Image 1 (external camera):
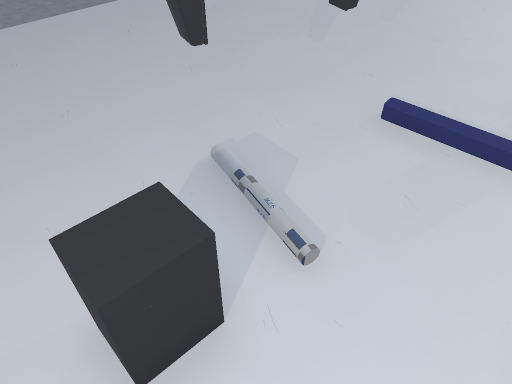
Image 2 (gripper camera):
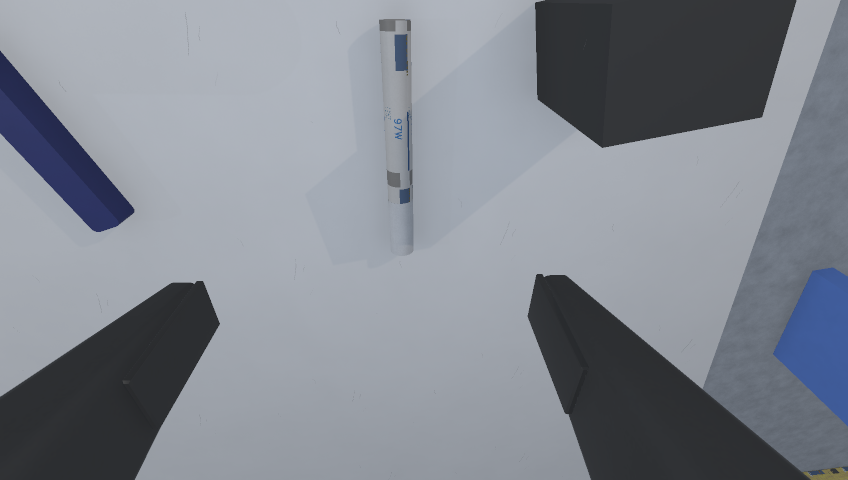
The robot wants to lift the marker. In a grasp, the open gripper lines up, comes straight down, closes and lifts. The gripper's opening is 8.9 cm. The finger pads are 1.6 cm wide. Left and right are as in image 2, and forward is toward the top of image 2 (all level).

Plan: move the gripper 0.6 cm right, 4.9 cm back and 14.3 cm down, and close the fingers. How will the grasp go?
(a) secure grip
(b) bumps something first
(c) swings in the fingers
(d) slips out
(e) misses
a

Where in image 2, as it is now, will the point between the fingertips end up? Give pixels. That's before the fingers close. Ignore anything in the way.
(402, 210)
